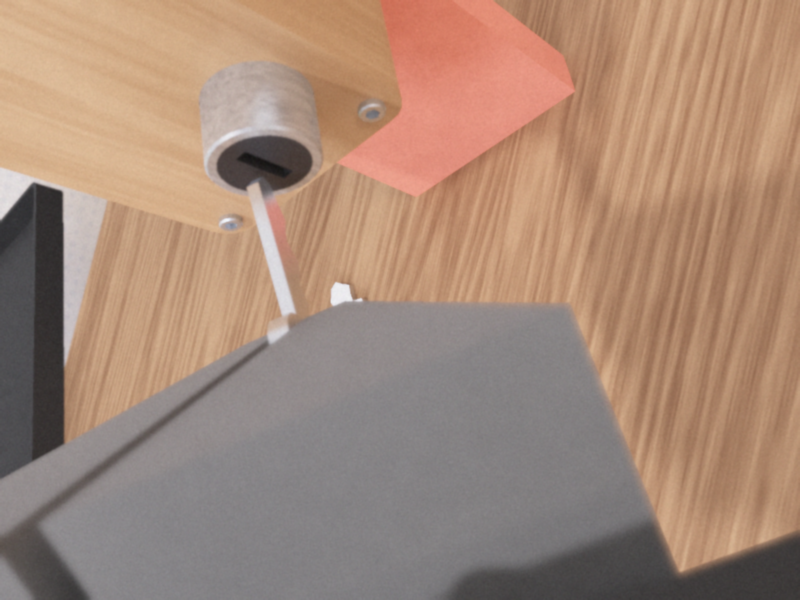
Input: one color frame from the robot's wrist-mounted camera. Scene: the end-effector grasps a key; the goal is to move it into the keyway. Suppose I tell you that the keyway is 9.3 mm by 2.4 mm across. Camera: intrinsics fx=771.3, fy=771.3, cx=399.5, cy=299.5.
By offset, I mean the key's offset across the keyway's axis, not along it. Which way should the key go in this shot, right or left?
It should go right.

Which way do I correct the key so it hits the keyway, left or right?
right

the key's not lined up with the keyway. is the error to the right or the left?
to the left

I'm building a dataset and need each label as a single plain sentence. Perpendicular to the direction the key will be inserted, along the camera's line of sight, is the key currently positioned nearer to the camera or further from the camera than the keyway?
It is positioned further from the camera.

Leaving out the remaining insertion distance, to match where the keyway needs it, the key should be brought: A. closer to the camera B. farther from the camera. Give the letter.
A

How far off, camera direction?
2.3 mm too far from the camera.

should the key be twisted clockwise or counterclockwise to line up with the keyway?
counterclockwise

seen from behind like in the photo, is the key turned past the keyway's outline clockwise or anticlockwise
clockwise

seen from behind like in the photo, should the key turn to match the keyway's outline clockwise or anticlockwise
anticlockwise

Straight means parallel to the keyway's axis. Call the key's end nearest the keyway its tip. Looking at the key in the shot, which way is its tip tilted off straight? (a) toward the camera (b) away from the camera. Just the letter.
b

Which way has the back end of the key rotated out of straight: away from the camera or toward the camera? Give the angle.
Toward the camera, 2°

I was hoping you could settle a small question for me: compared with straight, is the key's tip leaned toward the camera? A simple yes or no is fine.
No

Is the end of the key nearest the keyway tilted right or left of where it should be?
left

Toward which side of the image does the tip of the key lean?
Left

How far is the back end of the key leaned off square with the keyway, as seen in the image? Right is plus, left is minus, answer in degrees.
8°
